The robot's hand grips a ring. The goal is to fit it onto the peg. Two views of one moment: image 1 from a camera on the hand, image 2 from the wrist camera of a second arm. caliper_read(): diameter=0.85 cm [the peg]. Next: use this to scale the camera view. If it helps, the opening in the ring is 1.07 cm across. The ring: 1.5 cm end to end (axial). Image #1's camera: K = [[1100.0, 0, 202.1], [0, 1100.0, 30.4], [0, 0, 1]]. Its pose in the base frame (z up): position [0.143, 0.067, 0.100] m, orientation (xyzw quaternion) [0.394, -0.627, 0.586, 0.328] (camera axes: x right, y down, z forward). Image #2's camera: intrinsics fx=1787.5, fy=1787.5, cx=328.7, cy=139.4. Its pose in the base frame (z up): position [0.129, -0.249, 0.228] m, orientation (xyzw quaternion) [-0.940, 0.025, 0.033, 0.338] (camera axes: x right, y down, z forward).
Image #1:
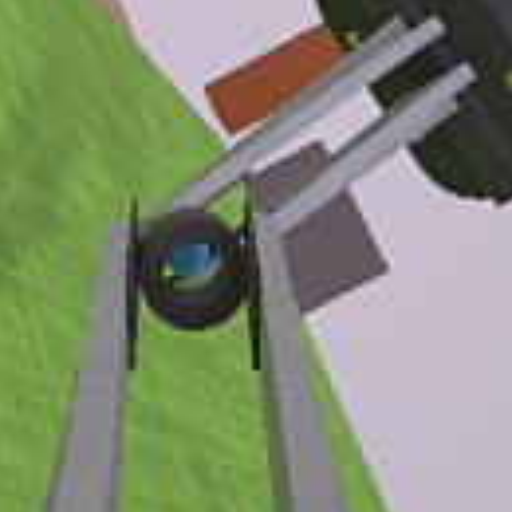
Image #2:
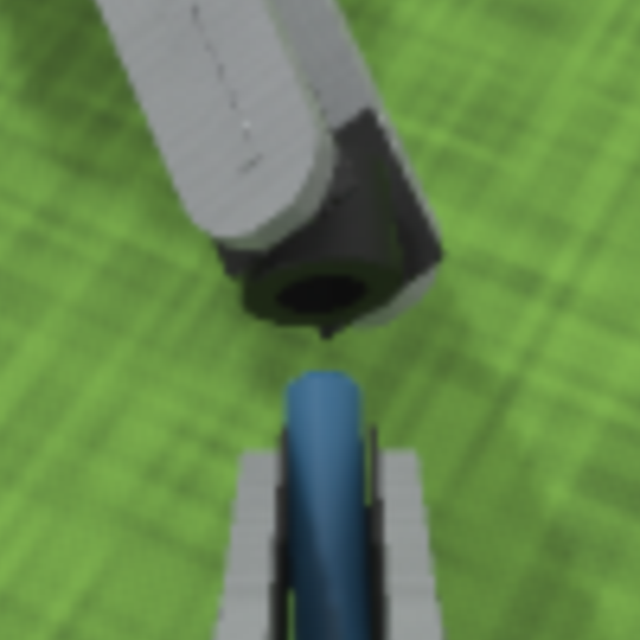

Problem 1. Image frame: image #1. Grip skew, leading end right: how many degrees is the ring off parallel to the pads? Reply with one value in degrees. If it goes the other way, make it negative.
-4
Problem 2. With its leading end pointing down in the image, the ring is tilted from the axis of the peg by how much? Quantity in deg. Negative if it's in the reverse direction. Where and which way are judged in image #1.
-3
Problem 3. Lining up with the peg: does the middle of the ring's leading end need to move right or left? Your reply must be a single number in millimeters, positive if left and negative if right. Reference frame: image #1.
0.3
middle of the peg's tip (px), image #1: (187, 254)
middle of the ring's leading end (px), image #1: (189, 259)
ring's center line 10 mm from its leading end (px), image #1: (193, 269)
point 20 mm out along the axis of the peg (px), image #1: (188, 269)
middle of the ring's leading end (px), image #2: (322, 294)
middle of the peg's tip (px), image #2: (322, 381)
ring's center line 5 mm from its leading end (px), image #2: (317, 255)
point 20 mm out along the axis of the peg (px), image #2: (316, 224)
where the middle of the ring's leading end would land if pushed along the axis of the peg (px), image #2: (325, 379)
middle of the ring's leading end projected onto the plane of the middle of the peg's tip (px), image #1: (188, 251)
